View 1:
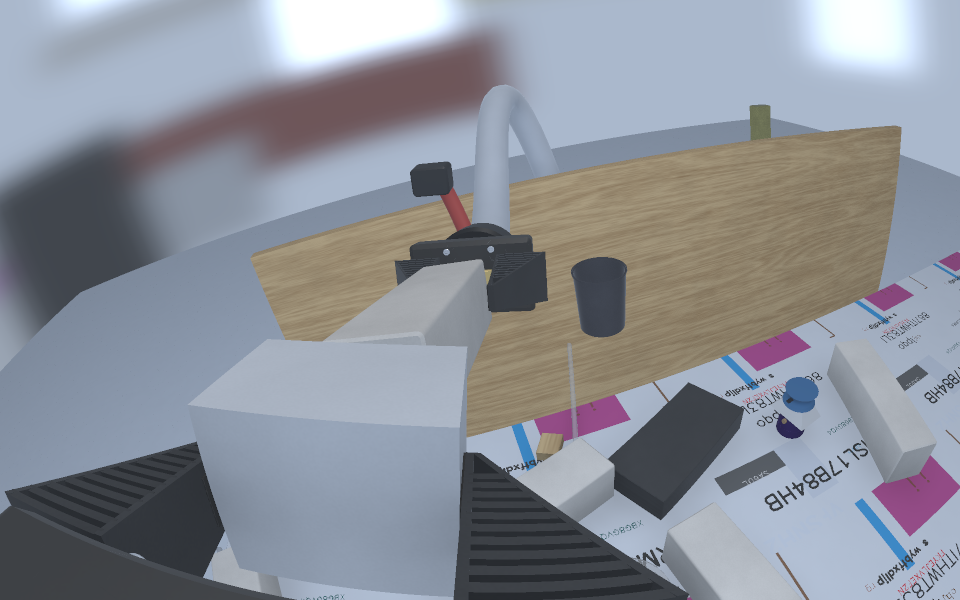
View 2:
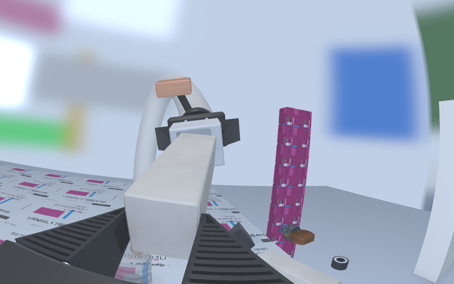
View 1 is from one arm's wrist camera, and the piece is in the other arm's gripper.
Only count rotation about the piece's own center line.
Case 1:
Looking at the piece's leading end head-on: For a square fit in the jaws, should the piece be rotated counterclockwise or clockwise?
Clockwise
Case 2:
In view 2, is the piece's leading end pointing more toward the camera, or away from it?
Away
